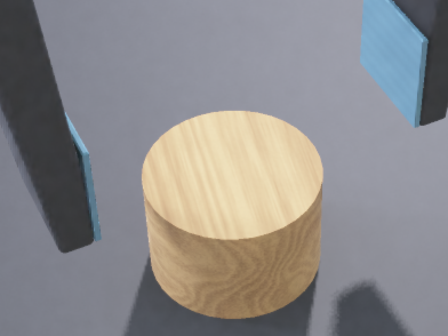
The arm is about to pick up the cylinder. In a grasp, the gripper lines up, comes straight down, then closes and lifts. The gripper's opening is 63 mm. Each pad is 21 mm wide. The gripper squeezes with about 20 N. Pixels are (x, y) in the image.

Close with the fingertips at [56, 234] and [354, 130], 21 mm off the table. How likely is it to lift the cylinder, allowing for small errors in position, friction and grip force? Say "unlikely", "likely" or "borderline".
borderline
